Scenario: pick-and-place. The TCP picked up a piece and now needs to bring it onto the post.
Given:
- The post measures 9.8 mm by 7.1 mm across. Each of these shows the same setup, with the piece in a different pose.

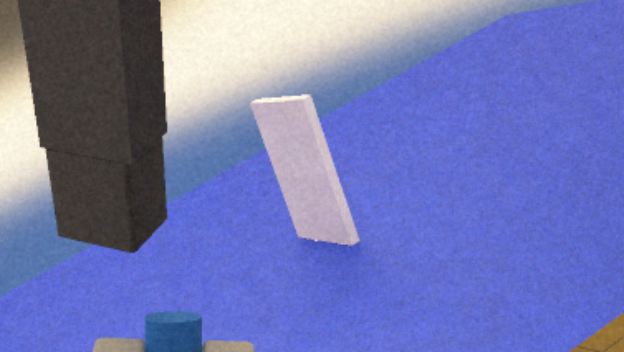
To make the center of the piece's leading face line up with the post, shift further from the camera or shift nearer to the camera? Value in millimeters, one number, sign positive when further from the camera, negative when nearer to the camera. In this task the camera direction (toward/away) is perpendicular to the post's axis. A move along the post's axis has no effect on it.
-20.5

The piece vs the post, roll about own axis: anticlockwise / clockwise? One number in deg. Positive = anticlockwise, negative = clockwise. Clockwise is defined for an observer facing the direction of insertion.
-40

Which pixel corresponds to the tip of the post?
(173, 316)

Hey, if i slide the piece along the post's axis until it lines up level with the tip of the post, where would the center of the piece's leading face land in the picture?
(114, 289)

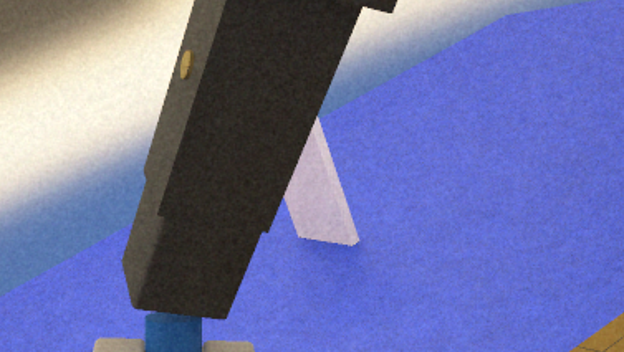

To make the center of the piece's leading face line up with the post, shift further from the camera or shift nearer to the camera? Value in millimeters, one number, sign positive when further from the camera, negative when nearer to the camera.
0.0

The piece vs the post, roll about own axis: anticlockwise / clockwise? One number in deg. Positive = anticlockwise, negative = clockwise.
+1

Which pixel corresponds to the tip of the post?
(173, 316)

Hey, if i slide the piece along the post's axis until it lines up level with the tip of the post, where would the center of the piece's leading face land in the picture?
(173, 316)

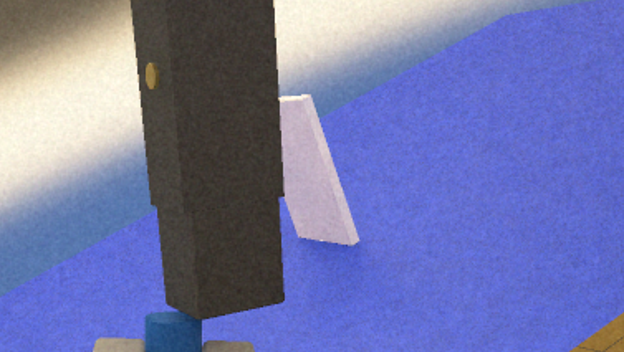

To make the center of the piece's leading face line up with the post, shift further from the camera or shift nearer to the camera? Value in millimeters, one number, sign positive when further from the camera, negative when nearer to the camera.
-2.5

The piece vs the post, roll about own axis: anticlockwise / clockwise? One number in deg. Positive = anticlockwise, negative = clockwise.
+11

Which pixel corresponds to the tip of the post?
(173, 316)

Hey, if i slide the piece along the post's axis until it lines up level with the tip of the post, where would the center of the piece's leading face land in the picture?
(224, 313)

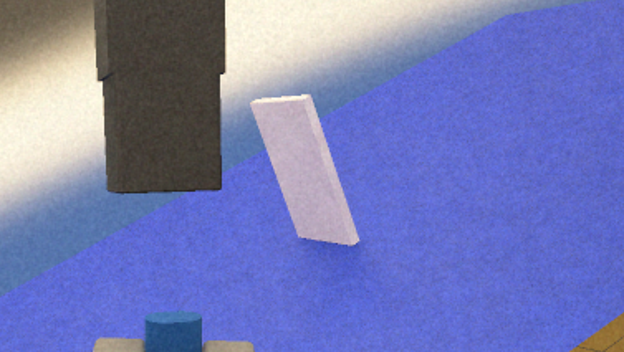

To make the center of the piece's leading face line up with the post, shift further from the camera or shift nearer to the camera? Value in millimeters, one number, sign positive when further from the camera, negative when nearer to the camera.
+0.3

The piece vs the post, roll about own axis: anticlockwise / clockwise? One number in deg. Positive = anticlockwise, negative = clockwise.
-1

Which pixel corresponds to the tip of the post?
(173, 316)

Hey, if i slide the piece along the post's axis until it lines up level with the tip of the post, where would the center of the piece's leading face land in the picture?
(163, 317)

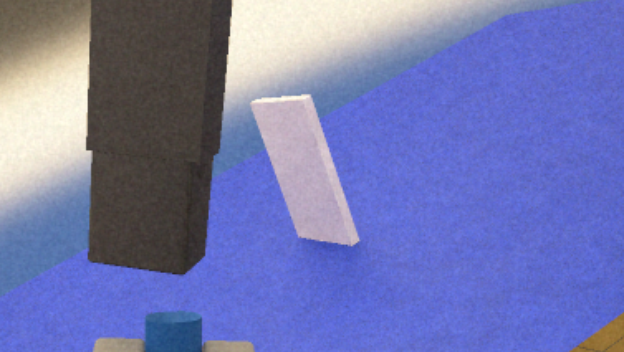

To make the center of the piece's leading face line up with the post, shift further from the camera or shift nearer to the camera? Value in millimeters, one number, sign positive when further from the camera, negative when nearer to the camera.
+0.6

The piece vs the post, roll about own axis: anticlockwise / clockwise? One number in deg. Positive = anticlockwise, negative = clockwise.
-29

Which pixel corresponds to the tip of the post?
(173, 316)

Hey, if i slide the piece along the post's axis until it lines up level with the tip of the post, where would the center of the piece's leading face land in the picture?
(148, 317)
